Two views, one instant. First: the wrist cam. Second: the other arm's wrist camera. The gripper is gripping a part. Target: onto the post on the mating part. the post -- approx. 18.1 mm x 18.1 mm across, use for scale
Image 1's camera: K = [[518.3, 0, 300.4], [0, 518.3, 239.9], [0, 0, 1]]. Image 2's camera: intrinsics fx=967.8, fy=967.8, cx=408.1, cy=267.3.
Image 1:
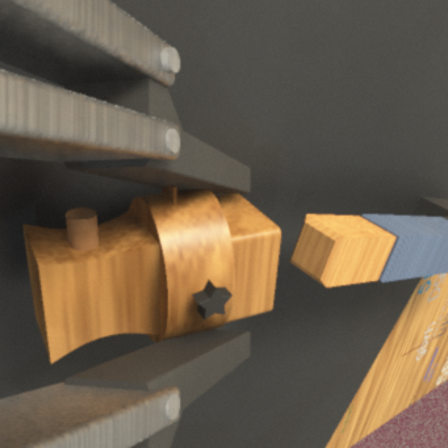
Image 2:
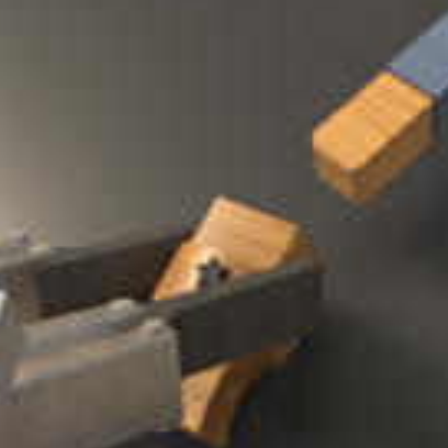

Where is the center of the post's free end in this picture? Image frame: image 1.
(312, 250)

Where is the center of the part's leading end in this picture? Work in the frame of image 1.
(253, 250)

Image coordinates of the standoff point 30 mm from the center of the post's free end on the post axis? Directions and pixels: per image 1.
(245, 253)

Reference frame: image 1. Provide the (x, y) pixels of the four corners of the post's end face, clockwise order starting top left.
(305, 221), (335, 240), (320, 279), (291, 259)

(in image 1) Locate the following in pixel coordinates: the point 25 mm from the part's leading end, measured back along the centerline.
(172, 266)

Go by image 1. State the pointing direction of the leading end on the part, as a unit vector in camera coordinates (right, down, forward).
[0.83, -0.16, 0.53]

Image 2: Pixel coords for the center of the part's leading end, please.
(272, 233)

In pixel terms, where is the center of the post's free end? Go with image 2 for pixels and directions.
(333, 174)

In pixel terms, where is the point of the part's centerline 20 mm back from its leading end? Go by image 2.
(238, 295)

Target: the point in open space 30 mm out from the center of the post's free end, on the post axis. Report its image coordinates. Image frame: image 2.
(258, 240)

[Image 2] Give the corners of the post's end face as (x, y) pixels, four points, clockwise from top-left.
(313, 146), (349, 171), (353, 201), (318, 176)

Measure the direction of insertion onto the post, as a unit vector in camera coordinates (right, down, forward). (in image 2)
[0.66, -0.65, 0.39]

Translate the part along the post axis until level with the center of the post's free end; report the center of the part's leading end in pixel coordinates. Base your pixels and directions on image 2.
(334, 178)

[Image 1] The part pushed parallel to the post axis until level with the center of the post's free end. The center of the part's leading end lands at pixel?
(308, 248)

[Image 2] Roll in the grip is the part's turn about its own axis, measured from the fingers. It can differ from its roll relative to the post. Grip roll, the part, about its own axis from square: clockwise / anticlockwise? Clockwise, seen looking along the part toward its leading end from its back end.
Clockwise

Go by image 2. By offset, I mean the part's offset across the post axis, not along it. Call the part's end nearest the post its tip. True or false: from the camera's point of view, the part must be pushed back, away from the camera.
False

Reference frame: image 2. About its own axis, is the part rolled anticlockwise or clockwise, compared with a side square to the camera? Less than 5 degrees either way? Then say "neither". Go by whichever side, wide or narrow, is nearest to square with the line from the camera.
Anticlockwise

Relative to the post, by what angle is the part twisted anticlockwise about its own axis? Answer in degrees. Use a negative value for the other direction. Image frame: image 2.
1
